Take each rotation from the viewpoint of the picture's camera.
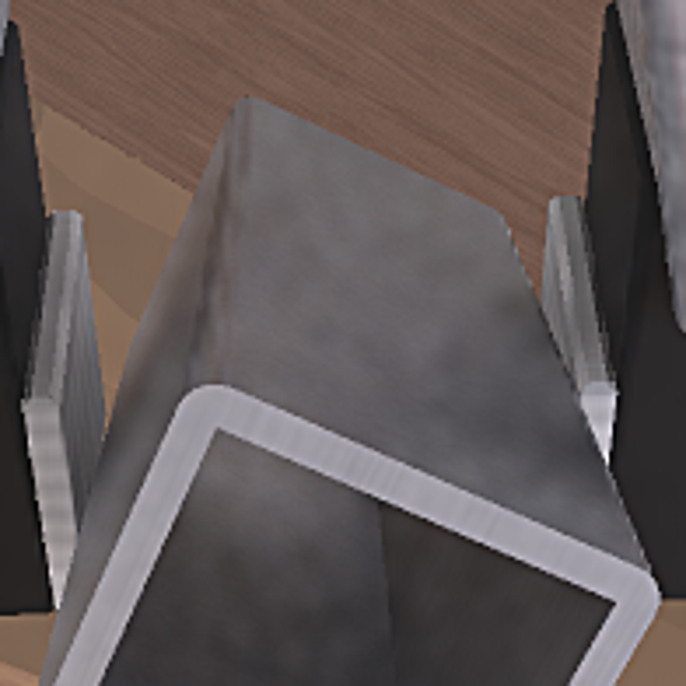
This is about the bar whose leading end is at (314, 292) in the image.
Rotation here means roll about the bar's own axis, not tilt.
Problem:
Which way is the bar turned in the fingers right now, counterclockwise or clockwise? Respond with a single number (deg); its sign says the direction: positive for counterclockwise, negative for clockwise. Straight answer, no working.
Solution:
-26
